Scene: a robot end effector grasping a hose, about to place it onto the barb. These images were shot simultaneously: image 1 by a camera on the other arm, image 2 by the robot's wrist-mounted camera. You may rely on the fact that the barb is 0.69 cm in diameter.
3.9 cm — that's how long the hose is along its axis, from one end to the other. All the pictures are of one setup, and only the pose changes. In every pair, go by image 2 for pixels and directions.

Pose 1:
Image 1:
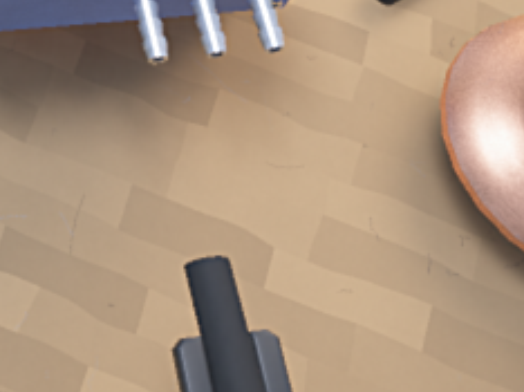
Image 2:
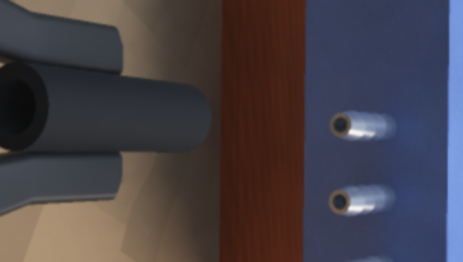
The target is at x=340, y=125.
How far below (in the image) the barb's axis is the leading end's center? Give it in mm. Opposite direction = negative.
0.6
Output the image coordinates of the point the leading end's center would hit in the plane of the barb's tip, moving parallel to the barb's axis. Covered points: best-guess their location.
x=334, y=127

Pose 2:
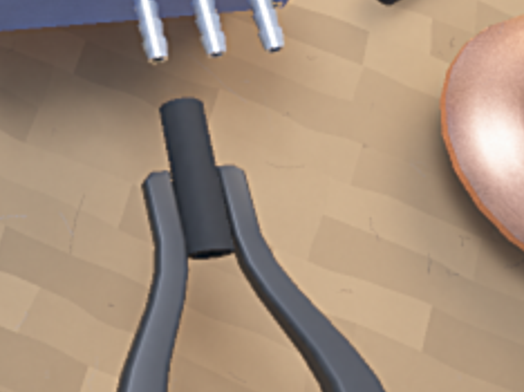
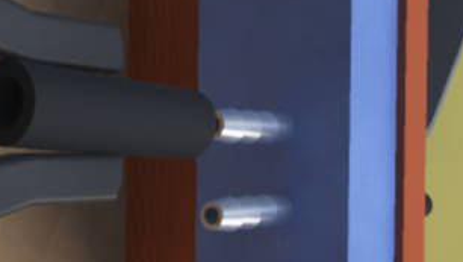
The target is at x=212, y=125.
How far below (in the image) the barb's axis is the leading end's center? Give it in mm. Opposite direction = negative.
0.1
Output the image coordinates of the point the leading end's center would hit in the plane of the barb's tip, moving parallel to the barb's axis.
x=247, y=127

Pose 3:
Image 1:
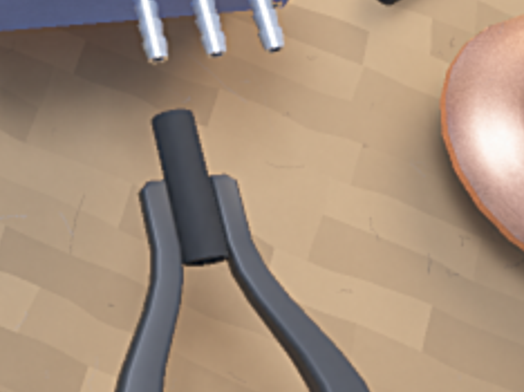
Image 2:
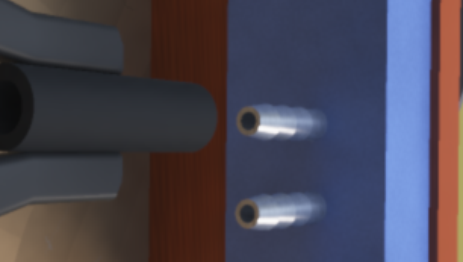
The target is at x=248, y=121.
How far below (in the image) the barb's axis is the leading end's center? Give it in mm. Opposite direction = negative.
0.0
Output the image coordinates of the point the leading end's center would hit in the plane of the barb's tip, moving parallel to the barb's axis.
x=248, y=121

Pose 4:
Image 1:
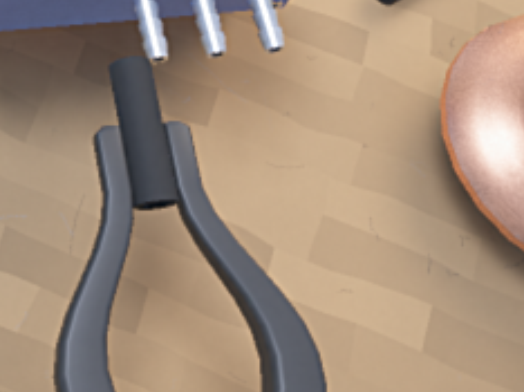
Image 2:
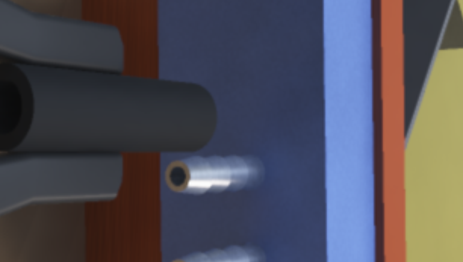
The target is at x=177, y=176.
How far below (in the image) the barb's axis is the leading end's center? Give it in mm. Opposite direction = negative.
-9.9
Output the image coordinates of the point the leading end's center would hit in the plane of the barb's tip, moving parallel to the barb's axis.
x=198, y=118

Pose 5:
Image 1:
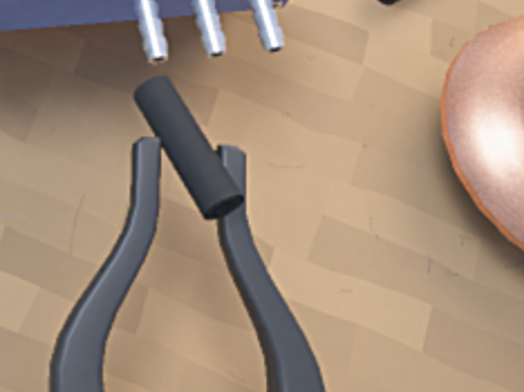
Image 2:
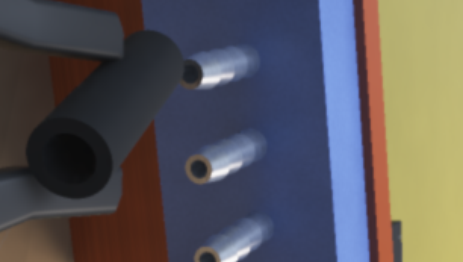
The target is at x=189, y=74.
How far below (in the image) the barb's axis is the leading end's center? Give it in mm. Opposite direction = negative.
-3.4
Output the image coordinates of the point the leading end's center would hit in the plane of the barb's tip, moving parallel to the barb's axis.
x=171, y=58
